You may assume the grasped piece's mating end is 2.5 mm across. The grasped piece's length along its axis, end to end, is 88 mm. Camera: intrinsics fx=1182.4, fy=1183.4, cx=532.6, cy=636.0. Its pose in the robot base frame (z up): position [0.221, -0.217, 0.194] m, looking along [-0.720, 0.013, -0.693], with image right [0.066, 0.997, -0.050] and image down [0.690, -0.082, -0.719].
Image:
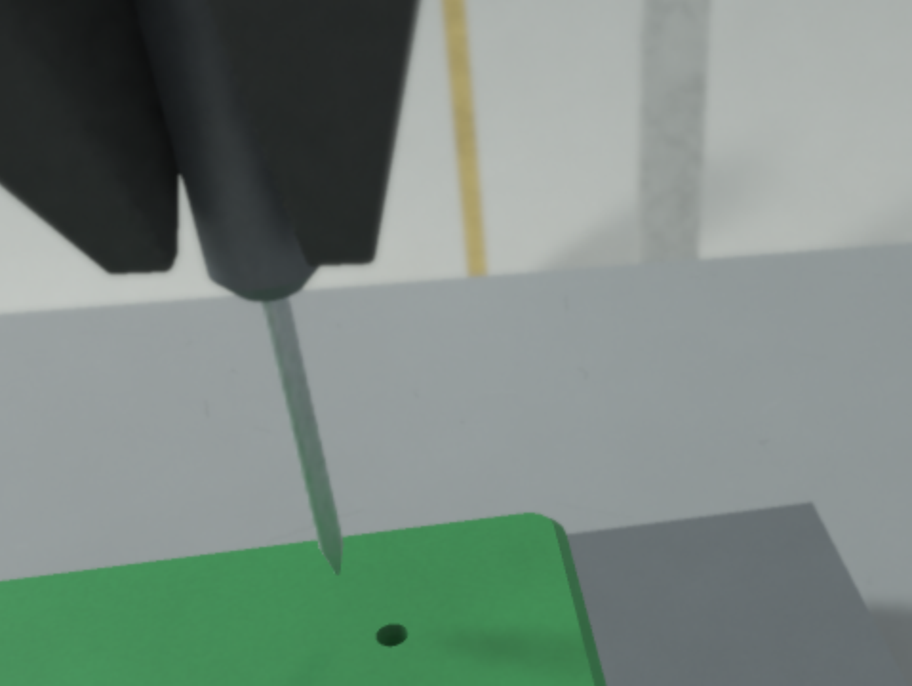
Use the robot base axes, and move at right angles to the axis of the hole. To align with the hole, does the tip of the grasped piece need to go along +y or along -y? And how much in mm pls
+y, 4.6 mm
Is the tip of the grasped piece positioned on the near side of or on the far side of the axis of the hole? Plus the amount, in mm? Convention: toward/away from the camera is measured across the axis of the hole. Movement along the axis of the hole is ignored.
far side, 2.7 mm
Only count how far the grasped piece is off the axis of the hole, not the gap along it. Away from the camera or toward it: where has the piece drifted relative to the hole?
Away from it
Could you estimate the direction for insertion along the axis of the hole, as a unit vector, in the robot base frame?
[0.00, 0.00, -1.00]
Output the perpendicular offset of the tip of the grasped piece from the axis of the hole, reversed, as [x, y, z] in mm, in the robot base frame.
[2.0, 4.6, 0.0]
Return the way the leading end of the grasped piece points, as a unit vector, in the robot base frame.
[0.04, 0.02, -1.00]
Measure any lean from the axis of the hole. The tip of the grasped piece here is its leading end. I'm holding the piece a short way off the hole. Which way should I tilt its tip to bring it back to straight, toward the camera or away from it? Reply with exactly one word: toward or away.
away
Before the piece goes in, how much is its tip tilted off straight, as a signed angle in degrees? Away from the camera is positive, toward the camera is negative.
-2.7°
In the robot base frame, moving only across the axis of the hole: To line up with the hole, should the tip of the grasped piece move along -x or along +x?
+x
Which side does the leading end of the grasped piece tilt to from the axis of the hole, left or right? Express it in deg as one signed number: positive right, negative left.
0.6
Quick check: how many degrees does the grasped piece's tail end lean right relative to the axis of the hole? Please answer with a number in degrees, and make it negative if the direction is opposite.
-0.6
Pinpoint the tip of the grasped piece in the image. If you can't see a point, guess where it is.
(338, 574)
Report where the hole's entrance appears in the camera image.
(391, 635)
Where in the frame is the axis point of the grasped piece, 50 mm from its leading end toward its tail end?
(217, 53)
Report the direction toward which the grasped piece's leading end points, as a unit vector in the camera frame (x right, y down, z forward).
[0.07, 0.75, 0.66]
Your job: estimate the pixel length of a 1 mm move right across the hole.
9.5
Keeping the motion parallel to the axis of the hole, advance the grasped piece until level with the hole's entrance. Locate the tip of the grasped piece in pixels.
(349, 626)
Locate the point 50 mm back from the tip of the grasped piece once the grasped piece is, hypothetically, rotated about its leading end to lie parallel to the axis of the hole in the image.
(226, 61)
